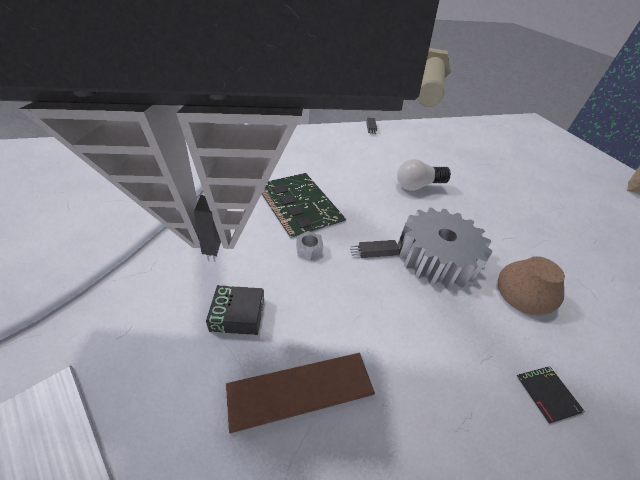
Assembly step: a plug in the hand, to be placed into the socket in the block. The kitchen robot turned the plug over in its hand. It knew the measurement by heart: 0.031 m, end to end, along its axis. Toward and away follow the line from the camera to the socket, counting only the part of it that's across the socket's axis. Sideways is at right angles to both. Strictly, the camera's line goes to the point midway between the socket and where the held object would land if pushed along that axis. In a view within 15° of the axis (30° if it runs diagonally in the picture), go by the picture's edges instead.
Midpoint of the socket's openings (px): (227, 300)
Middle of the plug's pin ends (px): (213, 256)
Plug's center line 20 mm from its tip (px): (208, 224)
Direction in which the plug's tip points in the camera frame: [-0.17, 0.64, 0.75]
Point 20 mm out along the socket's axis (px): (223, 275)
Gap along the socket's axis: 34 mm
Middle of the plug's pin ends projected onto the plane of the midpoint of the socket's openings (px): (223, 301)
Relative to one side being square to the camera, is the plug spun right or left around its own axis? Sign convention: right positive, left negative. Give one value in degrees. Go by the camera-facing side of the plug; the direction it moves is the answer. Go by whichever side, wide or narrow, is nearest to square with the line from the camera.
-20
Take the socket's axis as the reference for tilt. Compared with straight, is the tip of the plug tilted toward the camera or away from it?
The tip is tilted 6° away from the camera.
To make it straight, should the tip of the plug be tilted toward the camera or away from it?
The tip should be tilted 6° toward the camera.
